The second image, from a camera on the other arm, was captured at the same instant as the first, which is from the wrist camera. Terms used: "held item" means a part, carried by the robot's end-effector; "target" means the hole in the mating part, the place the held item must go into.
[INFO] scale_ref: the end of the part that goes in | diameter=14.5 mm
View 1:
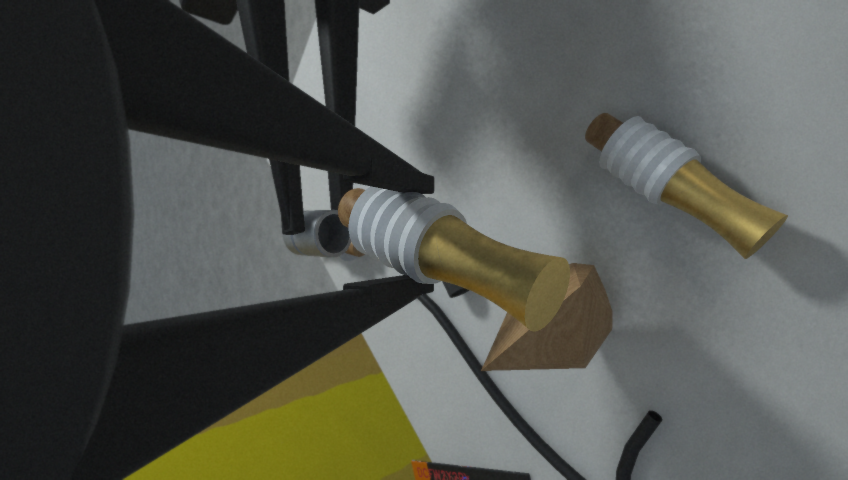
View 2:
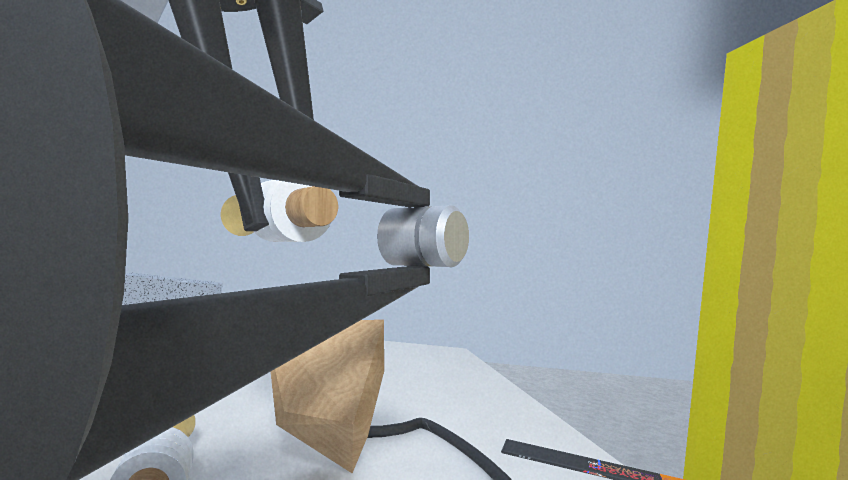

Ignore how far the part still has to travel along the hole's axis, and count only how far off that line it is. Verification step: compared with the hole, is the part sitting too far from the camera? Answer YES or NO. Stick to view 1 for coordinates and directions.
NO
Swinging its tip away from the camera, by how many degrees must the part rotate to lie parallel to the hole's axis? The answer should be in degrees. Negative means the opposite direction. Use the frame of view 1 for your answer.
-1
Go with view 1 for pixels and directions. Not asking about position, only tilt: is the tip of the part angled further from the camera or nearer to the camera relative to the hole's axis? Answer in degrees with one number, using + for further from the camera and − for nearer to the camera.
1
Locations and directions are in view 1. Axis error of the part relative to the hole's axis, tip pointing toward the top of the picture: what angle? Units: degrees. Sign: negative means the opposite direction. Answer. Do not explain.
17
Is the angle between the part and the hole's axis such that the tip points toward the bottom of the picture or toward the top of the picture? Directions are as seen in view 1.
Up
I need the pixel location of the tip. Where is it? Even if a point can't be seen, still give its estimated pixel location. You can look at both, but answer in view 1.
(354, 207)
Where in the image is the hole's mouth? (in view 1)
(334, 233)
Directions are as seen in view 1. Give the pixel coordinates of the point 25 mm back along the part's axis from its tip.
(402, 229)
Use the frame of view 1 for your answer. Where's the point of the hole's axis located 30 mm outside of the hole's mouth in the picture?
(385, 235)
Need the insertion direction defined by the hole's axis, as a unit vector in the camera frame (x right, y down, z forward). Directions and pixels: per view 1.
[-0.73, -0.03, 0.68]
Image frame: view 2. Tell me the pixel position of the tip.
(321, 205)
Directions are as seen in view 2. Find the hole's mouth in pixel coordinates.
(394, 236)
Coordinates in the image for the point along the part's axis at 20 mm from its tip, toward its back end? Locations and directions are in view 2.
(296, 208)
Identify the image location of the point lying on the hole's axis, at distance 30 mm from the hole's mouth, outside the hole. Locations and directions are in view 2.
(329, 237)
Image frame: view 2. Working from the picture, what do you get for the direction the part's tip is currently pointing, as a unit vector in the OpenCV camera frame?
[0.63, 0.00, -0.78]
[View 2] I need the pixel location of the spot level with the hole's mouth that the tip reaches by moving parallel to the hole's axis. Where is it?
(377, 202)
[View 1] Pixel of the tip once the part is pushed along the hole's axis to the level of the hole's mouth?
(312, 209)
